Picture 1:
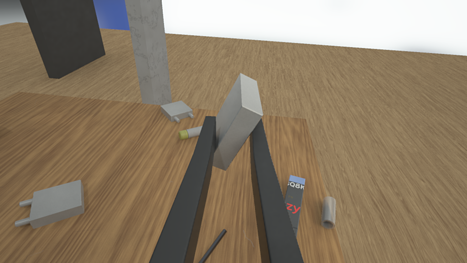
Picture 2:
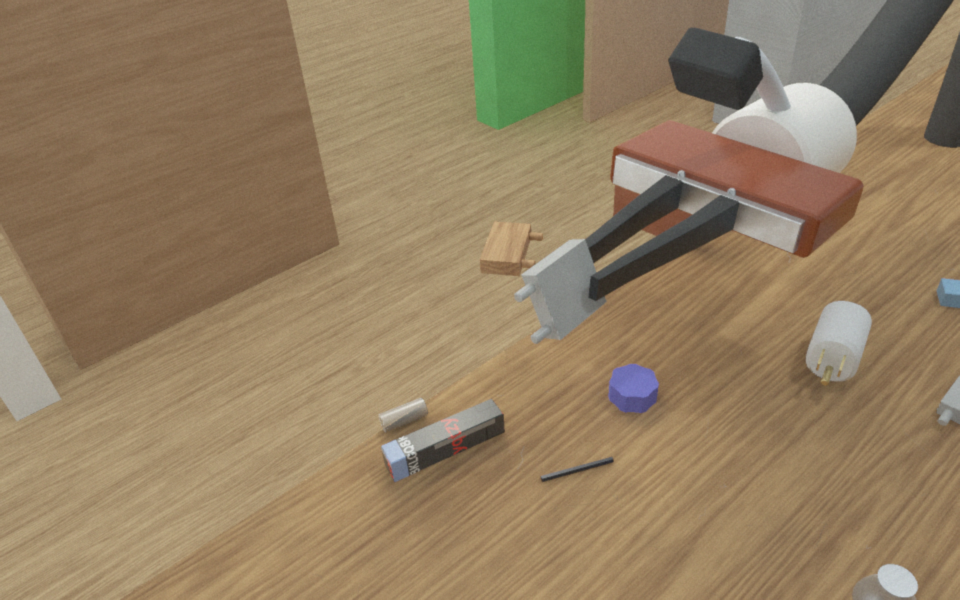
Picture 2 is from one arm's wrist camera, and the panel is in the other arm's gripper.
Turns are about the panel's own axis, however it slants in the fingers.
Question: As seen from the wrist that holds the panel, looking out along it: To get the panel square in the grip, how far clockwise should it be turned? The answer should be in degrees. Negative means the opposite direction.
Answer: -25
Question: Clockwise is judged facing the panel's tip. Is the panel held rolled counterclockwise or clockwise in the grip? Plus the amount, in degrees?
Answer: Counterclockwise, 25 degrees
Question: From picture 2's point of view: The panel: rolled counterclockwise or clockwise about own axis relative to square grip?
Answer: Counterclockwise
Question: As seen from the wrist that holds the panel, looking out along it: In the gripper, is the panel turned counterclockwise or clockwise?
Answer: Clockwise
